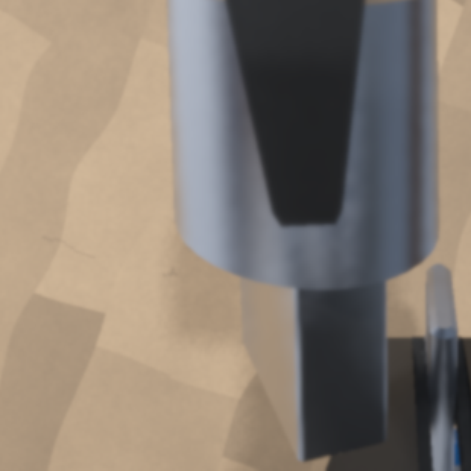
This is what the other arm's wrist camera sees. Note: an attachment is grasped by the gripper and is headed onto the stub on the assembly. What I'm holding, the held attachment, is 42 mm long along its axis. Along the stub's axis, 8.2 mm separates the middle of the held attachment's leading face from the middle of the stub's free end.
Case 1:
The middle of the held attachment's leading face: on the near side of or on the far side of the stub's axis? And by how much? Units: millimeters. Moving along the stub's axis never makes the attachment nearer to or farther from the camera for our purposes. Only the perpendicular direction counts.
near side, 30.1 mm

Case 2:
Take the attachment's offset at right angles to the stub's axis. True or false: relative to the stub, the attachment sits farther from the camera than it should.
False

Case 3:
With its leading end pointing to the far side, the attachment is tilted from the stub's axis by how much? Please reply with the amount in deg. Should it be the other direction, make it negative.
-5

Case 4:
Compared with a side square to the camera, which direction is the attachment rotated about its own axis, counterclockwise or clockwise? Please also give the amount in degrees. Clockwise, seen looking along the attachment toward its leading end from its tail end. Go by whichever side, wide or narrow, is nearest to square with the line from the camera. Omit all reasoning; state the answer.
counterclockwise, 16°

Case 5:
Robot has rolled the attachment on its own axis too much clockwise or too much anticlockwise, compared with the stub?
anticlockwise

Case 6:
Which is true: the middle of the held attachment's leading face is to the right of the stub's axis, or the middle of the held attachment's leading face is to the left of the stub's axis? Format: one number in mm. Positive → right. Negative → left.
-15.5

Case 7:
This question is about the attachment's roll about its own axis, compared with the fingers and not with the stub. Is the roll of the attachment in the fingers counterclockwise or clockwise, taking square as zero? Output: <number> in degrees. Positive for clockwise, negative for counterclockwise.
-18

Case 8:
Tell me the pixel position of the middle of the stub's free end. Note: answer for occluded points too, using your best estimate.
(441, 294)

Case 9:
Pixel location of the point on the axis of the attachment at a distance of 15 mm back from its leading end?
(305, 253)

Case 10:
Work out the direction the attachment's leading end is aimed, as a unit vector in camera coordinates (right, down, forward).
[0.00, 0.97, 0.26]

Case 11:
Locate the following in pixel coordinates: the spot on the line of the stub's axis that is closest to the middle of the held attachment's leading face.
(442, 240)

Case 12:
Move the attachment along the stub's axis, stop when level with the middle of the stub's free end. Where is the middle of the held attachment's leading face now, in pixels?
(310, 453)
